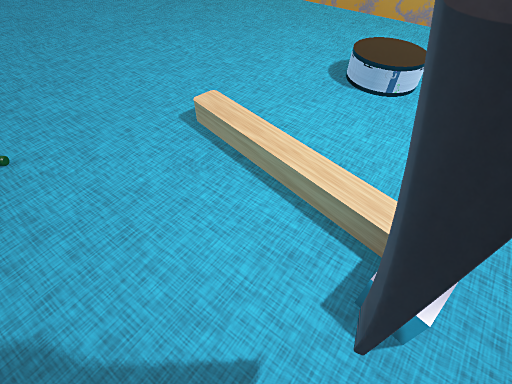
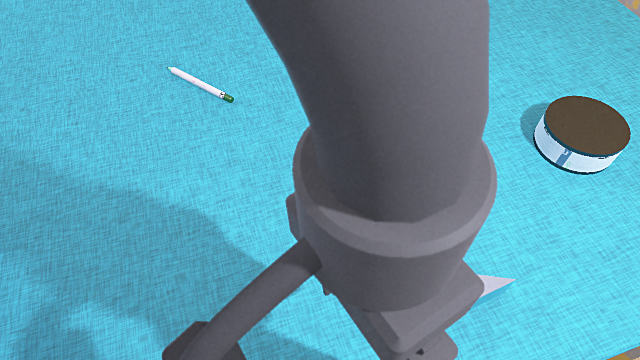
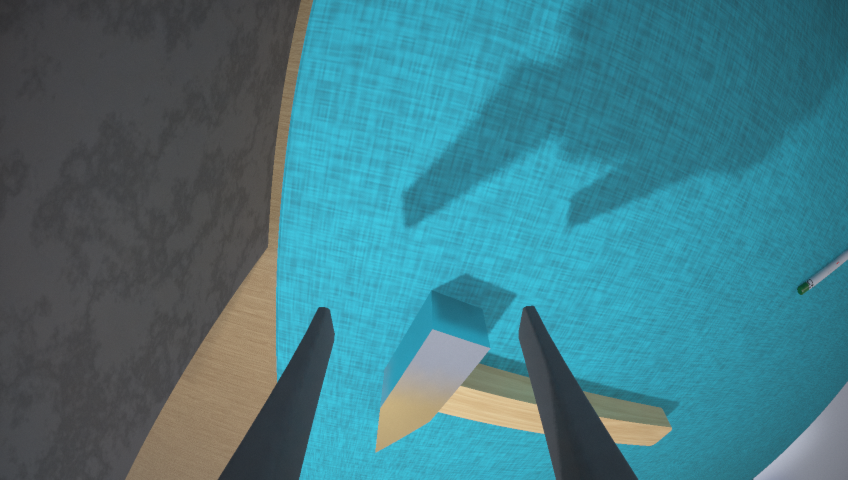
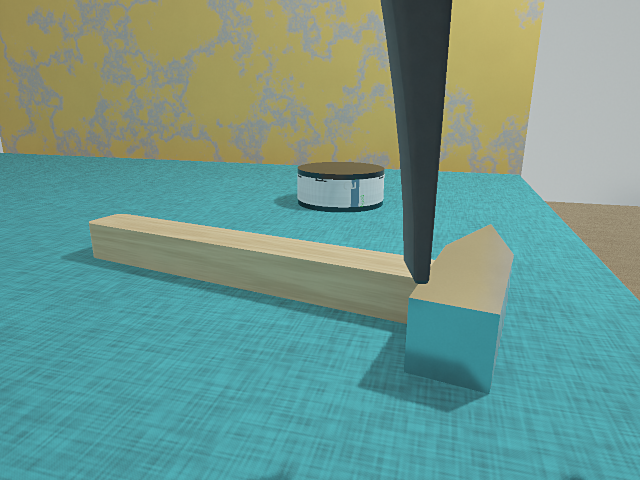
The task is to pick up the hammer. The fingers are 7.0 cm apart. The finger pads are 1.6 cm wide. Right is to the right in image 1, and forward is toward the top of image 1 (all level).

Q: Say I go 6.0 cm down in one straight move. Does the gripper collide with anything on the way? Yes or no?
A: Yes
